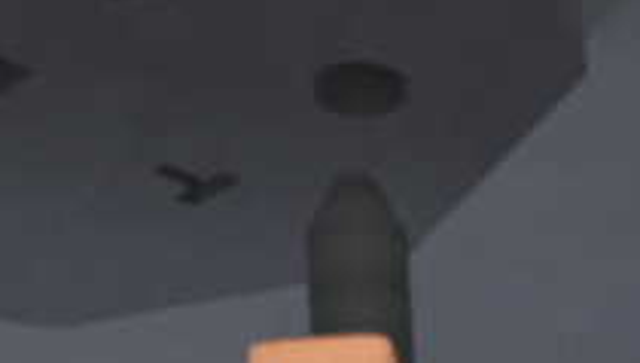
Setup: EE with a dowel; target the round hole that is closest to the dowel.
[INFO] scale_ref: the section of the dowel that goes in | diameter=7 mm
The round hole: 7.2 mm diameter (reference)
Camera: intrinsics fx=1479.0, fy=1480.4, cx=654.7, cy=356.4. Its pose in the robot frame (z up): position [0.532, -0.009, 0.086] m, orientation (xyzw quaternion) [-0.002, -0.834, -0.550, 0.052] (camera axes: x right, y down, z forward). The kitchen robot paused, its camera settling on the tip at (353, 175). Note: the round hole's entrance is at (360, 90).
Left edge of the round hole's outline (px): (309, 89)
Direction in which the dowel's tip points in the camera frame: [-0.09, -0.98, 0.17]
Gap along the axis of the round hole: 7.5 mm
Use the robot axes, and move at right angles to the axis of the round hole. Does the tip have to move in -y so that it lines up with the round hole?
No
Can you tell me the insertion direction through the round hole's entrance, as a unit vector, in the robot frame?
[0.00, 0.00, -1.00]
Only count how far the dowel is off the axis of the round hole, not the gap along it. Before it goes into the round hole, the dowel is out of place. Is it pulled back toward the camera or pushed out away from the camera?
Pulled back
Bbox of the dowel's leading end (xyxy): [337, 171, 368, 180]
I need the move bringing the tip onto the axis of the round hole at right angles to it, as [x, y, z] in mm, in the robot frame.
[-0.5, 0.7, 0.0]
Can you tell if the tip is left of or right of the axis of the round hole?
Left
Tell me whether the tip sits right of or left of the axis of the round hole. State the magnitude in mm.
Left, 0.6 mm
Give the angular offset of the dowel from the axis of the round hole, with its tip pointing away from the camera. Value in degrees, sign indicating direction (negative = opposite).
-13
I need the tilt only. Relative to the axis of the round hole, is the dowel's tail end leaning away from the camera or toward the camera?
Away
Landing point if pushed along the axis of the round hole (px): (352, 84)
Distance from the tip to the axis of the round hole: 0.9 mm
